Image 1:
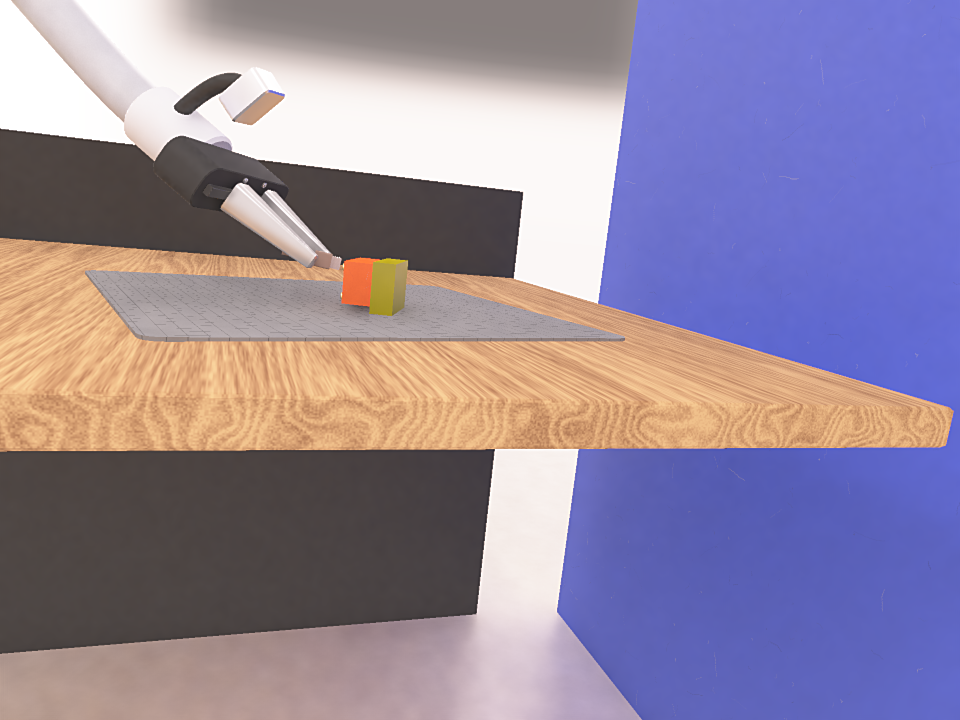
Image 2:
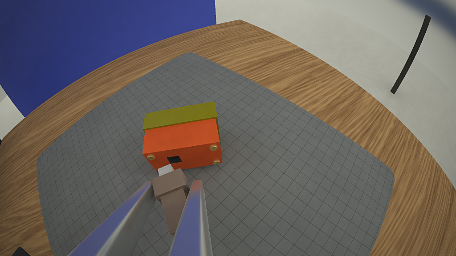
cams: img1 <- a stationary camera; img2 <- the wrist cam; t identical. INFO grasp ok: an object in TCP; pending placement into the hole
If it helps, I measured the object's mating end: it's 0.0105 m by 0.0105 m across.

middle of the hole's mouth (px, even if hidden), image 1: [353, 276]
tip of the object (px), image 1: [340, 264]
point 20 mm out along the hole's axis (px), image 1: [331, 274]
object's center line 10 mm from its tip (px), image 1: [328, 261]
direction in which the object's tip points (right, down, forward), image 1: [0.95, 0.22, 0.24]
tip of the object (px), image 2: [166, 170]
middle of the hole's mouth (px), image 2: [174, 159]
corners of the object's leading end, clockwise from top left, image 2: [158, 168], [170, 163], [174, 171], [163, 175]
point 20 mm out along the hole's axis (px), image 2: [175, 181]
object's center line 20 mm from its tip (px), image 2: [172, 191]
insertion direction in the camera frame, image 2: [-0.19, -0.76, 0.63]
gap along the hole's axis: 13.7 mm
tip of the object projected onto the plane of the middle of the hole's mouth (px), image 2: [166, 154]
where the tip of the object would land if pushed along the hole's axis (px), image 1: [355, 265]
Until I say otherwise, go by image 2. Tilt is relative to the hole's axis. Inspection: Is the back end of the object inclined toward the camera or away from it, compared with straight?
The back end is inclined 13° toward the camera.
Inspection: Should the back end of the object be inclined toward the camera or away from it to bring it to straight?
The back end should be inclined 13° away from the camera.
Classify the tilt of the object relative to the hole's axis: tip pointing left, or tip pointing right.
left
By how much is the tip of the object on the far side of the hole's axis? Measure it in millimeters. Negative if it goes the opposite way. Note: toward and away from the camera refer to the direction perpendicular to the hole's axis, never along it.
-8.0
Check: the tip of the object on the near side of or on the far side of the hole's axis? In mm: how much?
8.0 mm to the near side
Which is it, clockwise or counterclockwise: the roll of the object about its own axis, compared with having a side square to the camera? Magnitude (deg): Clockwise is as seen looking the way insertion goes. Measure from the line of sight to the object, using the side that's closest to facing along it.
Unclear from this view: probably between 2° counterclockwise and 36° counterclockwise. A closer look or another angle would help.
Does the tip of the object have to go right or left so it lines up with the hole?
right
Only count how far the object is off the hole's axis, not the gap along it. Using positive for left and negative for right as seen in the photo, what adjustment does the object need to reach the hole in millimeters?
-6.3 mm
